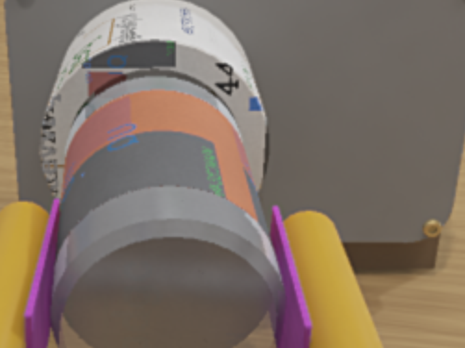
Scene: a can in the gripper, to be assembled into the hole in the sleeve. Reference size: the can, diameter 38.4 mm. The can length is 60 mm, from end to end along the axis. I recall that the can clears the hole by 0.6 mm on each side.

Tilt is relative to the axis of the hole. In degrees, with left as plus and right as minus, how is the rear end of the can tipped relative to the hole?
-3°
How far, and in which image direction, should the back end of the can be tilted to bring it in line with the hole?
3° to the left
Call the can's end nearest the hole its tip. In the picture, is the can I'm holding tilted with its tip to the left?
Yes
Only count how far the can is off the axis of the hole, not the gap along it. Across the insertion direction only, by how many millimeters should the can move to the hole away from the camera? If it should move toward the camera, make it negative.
+3.0 mm
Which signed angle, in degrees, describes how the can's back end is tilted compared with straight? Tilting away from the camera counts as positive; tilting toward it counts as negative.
+5°
